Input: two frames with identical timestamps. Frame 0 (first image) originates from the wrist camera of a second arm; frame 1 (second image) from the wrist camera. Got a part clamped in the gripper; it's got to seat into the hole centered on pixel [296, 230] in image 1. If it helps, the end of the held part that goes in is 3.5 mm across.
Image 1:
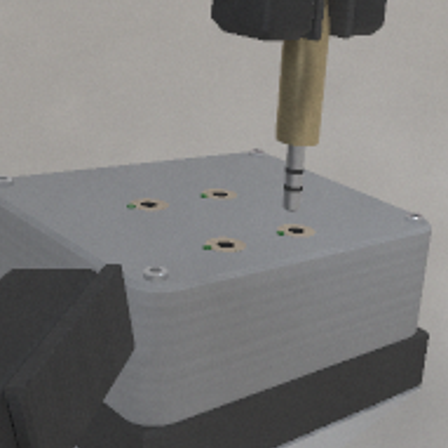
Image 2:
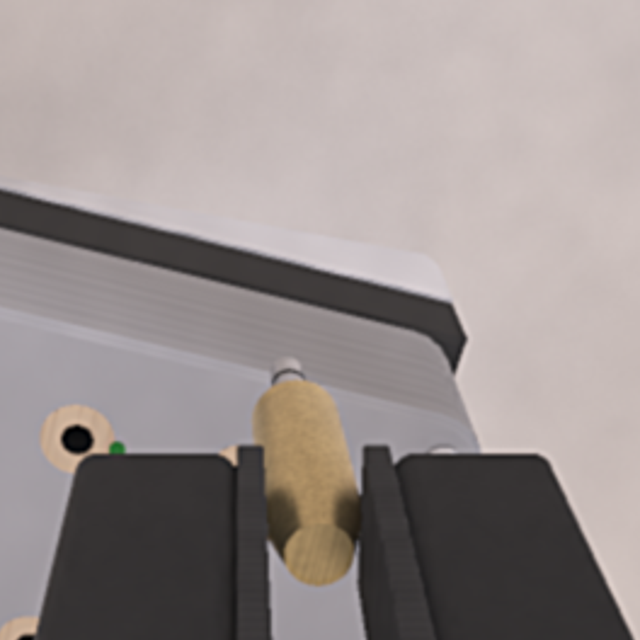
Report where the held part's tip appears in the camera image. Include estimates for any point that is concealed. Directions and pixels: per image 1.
(291, 209)

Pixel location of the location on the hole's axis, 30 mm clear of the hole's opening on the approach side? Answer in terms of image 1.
(307, 100)

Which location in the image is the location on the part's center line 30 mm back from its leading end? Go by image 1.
(304, 54)

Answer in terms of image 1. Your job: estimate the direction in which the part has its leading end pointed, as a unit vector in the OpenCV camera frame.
[-0.15, 0.90, 0.42]

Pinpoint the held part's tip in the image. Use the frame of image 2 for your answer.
(286, 371)

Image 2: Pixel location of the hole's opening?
(77, 439)

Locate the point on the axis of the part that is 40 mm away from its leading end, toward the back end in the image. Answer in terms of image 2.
(317, 543)

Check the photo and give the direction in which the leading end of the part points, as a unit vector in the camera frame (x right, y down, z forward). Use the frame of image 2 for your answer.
[-0.03, -0.42, 0.91]

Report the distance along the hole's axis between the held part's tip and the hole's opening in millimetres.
13.9 mm

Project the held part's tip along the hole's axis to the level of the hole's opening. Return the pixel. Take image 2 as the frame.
(282, 327)

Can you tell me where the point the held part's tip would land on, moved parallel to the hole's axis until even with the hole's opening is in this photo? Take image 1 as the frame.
(285, 275)

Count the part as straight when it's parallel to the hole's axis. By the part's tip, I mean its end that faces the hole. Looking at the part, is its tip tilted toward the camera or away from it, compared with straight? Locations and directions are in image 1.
away

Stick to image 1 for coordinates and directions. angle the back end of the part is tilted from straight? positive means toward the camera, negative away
+2°

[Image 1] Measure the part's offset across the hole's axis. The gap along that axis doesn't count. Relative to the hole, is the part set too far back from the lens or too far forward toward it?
Too far forward toward the lens, 27.4 mm.

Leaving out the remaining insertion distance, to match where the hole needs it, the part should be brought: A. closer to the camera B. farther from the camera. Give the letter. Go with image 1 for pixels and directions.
B

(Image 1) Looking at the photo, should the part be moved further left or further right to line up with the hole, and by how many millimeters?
Further right, 1.5 mm

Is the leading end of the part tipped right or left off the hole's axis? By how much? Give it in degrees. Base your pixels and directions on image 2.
left, 1°

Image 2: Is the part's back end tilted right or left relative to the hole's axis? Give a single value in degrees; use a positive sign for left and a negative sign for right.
-1

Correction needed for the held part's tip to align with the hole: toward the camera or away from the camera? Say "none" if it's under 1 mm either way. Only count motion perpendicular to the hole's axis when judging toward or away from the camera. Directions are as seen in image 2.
away

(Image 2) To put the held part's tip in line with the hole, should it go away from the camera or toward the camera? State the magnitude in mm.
away, 16.4 mm
